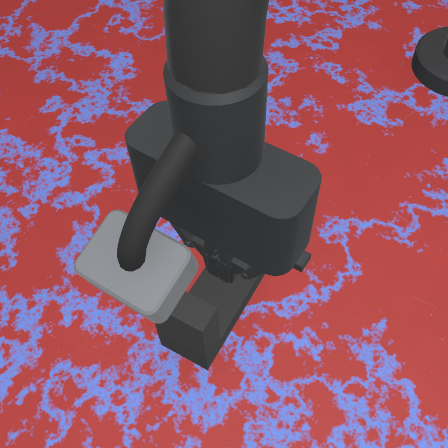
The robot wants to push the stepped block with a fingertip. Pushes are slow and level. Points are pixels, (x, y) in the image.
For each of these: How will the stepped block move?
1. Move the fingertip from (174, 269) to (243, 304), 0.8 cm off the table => It slides, and turns clockwise by about 60° (seen from above).
